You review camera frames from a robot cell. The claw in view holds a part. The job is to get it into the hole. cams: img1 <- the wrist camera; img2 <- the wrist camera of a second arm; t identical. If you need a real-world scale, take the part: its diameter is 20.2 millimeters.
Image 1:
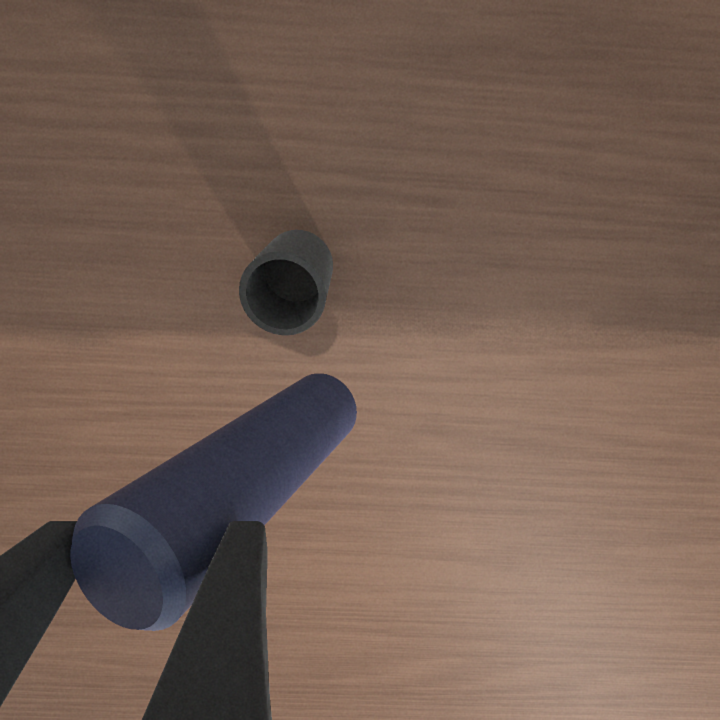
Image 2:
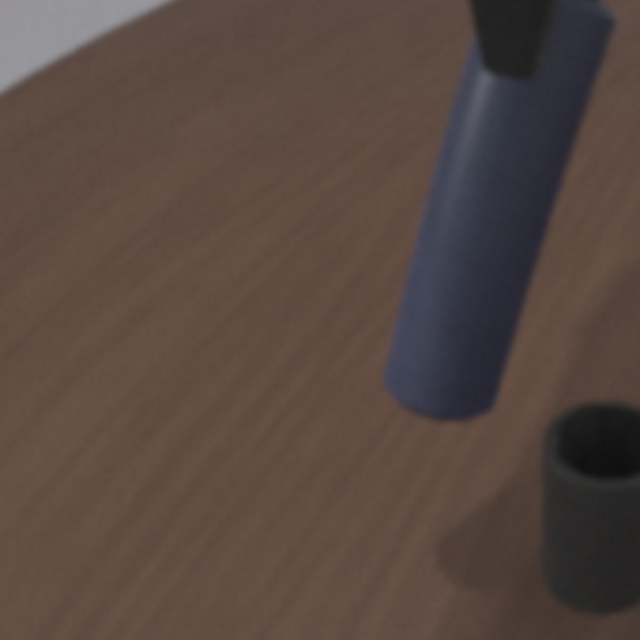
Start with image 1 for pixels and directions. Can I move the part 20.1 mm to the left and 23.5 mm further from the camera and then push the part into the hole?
Not yet. That move goes the wrong way. Swing the part's tail end 22° to the right and 4° further from the camera, pivoting on its tip. Move the part 20.1 mm to the left and 23.5 mm nearer to the camera. Then push it straight in.
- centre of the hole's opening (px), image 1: [282, 295]
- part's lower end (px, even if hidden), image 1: [325, 405]
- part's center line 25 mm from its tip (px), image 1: [282, 441]
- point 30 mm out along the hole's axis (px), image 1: [260, 335]
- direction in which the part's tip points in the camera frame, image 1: [0.33, -0.24, 0.91]
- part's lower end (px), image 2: [436, 399]
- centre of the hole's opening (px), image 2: [608, 441]
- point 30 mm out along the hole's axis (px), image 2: [618, 308]
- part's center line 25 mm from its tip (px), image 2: [472, 265]
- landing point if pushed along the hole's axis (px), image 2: [442, 453]
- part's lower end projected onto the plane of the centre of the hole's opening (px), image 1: [328, 384]
